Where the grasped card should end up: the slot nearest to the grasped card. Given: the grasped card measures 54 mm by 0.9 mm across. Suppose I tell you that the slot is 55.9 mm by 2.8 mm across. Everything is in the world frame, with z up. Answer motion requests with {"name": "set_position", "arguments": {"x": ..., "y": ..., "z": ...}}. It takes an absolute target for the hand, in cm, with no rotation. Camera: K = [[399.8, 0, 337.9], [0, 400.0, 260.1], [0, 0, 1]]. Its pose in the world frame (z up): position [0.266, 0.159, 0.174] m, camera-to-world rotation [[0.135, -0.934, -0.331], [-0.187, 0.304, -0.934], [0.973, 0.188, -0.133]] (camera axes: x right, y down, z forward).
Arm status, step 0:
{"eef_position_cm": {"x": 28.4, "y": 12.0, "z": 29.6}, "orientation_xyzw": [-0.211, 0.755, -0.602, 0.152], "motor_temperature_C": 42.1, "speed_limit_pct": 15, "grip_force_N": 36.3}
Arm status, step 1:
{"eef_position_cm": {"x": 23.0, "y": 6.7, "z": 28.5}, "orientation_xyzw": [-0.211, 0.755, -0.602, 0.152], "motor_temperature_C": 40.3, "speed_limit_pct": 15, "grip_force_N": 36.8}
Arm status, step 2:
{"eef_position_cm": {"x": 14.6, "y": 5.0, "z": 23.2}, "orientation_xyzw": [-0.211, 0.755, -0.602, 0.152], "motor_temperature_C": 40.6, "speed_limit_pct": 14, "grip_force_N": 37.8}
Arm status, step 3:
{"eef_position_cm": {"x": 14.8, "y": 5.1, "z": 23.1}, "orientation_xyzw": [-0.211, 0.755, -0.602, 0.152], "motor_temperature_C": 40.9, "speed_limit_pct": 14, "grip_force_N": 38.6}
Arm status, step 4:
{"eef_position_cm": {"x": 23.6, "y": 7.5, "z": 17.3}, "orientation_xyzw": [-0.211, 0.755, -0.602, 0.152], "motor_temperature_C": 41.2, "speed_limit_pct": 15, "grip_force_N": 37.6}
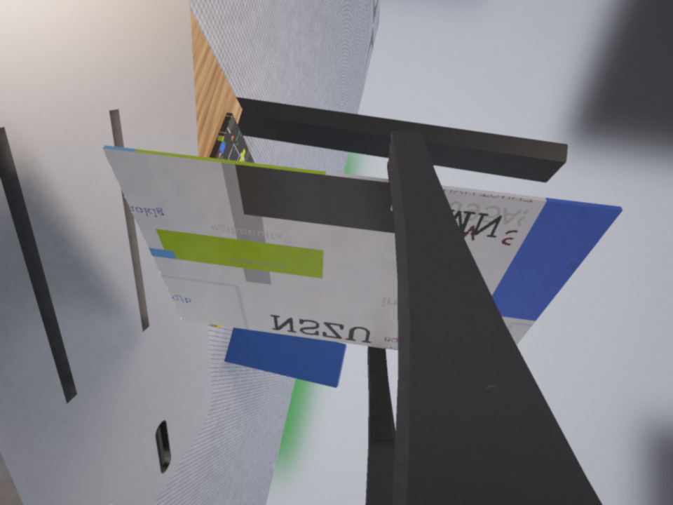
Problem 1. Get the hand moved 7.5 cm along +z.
{"name": "set_position", "arguments": {"x": 23.6, "y": 7.5, "z": 24.8}}
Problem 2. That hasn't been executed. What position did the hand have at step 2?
{"x": 14.6, "y": 5.0, "z": 23.2}
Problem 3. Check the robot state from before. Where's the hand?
{"x": 23.6, "y": 7.5, "z": 17.3}
